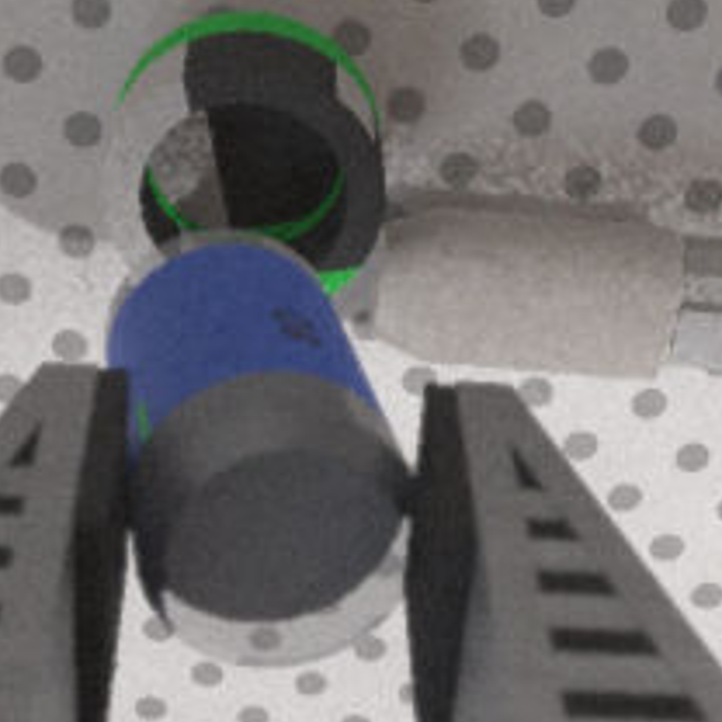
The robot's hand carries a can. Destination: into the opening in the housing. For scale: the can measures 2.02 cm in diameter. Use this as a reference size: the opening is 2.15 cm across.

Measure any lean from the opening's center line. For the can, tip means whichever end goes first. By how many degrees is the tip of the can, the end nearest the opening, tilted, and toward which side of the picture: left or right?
8° to the left
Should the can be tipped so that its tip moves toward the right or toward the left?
Its tip should move toward the right.
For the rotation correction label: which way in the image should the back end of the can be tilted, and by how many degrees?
Left, 8°
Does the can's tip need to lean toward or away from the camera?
It needs to lean toward the camera.
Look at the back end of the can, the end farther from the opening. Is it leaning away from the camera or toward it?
Toward it
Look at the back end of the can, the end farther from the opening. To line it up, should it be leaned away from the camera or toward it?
Away
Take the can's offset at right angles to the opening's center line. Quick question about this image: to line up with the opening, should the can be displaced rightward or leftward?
It should be displaced rightward.
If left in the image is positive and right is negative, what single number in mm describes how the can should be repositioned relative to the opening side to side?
-1.8 mm
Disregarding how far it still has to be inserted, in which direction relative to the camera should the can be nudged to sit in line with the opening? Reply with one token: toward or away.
away
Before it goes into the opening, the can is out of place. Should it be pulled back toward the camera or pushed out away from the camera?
Pushed out
